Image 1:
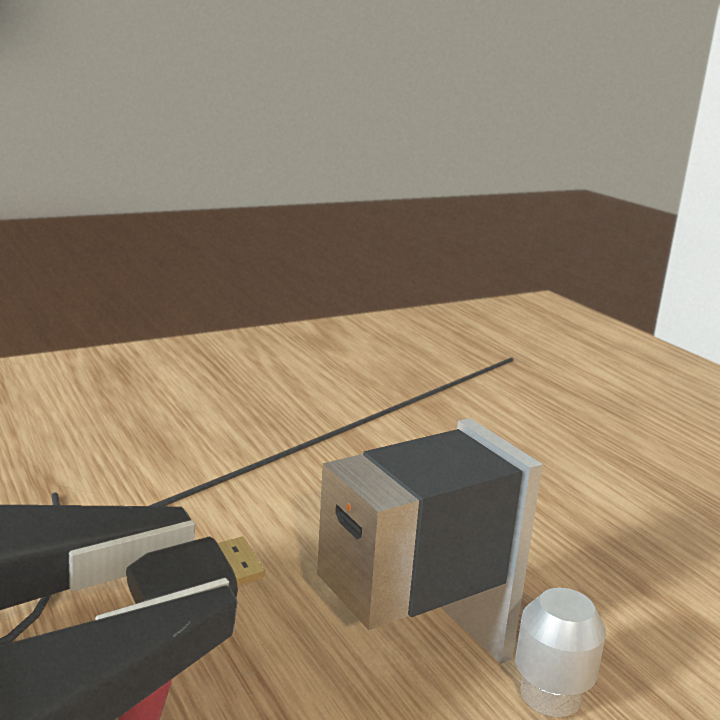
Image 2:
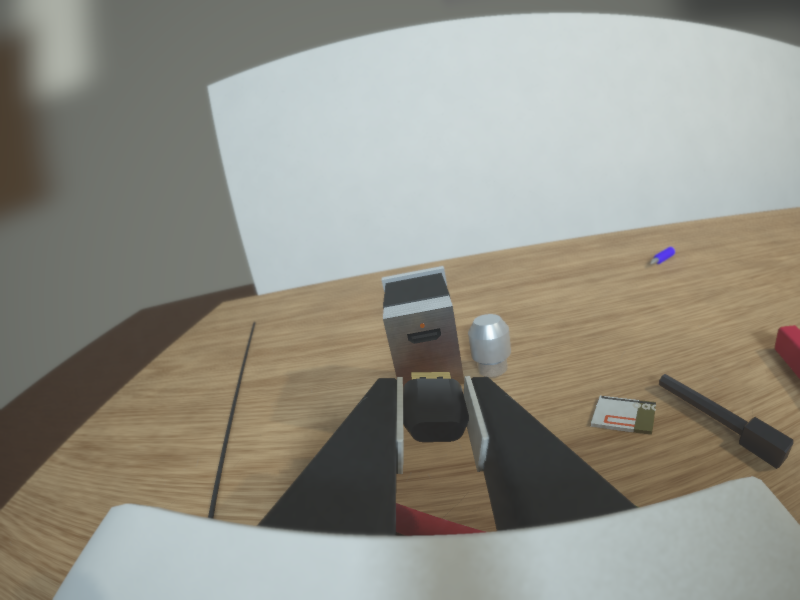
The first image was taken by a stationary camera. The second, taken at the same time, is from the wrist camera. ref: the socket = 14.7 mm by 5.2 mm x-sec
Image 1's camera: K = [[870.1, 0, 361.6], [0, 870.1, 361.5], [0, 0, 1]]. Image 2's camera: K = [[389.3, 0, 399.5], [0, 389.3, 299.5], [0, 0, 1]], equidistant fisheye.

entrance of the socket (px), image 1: (348, 523)
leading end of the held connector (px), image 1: (253, 558)
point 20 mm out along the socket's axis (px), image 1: (286, 540)
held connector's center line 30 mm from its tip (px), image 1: (146, 589)
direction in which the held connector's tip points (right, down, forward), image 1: [0.85, -0.15, 0.51]
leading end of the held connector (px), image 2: (430, 377)
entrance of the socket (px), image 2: (424, 336)
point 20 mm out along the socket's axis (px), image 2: (427, 357)
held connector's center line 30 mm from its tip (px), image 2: (436, 426)
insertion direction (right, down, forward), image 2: [0.00, -0.33, 0.94]
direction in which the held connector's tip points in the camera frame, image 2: [0.00, -0.33, 0.94]
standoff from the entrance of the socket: 0.0299 m
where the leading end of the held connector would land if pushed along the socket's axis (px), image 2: (425, 342)
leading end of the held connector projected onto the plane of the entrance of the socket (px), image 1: (347, 531)
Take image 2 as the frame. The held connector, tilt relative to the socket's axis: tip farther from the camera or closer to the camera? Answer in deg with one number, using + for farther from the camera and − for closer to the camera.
0
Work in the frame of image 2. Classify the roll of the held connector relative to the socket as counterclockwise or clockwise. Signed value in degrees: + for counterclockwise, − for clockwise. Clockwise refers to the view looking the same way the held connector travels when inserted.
-11
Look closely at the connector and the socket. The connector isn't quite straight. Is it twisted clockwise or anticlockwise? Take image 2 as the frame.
clockwise
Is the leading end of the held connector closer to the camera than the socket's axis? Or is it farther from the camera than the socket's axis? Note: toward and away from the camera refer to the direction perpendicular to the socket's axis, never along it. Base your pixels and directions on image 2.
farther
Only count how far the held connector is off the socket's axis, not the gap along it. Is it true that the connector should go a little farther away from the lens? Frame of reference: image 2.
No
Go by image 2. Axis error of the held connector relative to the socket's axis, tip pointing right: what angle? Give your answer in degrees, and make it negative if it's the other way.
0
